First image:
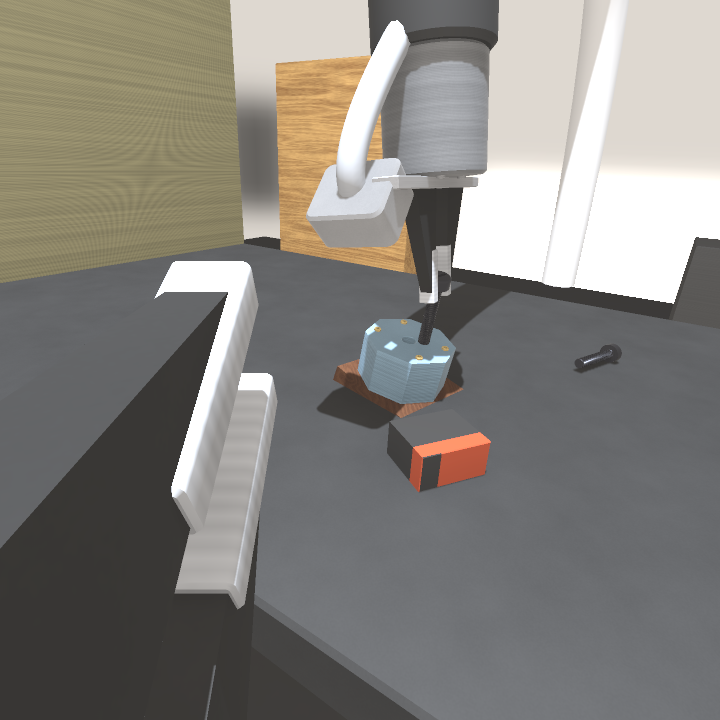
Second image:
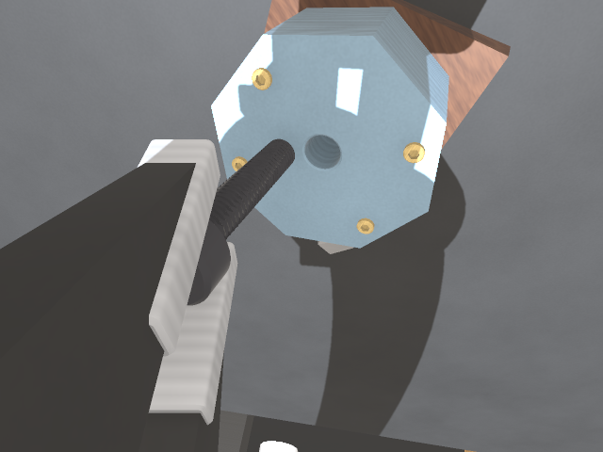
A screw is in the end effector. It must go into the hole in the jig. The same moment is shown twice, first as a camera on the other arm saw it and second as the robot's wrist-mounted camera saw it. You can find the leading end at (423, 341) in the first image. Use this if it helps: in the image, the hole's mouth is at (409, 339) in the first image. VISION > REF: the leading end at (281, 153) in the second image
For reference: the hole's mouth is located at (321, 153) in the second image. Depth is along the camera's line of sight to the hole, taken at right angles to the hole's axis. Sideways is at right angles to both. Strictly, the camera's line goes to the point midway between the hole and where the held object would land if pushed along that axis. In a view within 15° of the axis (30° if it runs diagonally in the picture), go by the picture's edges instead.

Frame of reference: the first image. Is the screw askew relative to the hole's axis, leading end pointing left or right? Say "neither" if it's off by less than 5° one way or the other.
neither

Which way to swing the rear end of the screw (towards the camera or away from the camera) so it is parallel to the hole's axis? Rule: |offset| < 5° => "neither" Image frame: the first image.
away

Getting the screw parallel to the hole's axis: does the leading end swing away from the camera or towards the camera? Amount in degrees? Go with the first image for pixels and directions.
towards, 7°

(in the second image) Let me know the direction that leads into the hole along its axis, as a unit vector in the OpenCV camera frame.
[0.31, -0.62, 0.72]

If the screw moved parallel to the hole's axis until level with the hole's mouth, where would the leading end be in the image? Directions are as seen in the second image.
(284, 148)

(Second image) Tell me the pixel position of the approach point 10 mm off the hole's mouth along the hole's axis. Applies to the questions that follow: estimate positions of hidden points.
(310, 173)

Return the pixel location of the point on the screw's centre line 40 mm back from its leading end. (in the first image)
(436, 289)

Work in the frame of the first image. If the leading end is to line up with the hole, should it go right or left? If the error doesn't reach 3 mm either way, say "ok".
left

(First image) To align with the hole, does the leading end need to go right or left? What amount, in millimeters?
left, 10 mm

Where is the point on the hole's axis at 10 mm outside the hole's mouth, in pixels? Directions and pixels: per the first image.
(412, 327)

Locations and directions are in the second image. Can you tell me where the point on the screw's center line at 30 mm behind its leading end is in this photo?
(225, 209)

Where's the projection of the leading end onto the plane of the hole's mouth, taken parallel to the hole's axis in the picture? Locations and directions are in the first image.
(422, 345)

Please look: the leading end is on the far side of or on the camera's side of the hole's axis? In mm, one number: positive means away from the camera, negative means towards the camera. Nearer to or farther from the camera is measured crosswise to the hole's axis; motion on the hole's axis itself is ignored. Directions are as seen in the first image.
-3
